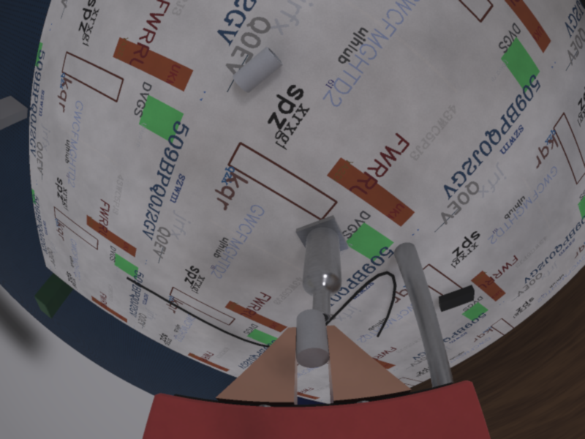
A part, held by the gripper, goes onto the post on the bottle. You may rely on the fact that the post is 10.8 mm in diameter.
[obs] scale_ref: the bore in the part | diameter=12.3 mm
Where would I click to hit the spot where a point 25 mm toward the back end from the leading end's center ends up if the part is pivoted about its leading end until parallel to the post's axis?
(307, 361)

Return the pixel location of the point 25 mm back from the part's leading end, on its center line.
(312, 354)

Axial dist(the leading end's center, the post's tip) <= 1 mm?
No

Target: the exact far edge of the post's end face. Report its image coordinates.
(320, 323)

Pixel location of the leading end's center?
(310, 319)

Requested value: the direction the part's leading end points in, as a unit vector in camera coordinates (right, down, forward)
[0.02, -0.35, 0.94]

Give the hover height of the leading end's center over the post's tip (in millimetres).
8.1 mm

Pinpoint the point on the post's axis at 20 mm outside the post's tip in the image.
(319, 347)

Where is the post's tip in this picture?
(321, 317)

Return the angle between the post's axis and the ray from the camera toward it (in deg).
55 degrees

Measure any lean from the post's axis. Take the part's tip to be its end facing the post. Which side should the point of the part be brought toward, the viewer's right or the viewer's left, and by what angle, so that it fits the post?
The viewer's right, 5°

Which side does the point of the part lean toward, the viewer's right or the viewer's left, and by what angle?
The viewer's left, 5°

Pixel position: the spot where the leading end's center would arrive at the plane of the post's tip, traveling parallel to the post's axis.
(311, 307)

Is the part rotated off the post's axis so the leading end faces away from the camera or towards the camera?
Away

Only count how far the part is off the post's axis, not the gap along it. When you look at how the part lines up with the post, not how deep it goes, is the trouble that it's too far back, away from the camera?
No

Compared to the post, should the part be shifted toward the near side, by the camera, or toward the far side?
Toward the far side, 9.5 mm.
